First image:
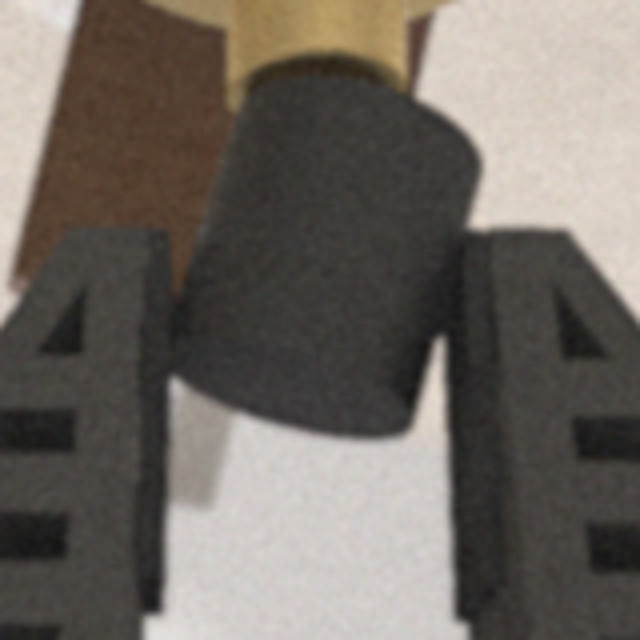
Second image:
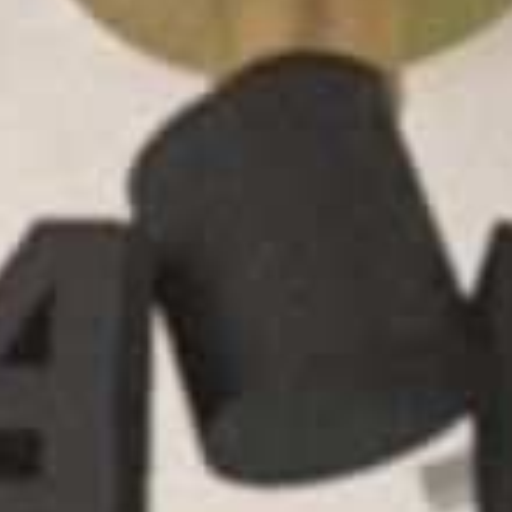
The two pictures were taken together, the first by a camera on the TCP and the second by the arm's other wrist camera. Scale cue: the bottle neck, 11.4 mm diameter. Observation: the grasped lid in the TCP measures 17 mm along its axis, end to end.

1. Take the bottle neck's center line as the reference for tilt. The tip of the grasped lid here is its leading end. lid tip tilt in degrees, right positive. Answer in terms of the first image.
15.5
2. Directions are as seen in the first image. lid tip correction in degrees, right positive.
-15.5
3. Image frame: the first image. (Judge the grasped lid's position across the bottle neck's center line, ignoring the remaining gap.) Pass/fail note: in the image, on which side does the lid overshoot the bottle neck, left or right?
Right
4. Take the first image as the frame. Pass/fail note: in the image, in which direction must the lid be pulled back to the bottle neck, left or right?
Left
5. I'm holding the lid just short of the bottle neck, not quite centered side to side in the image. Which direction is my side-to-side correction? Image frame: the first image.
Leftward.
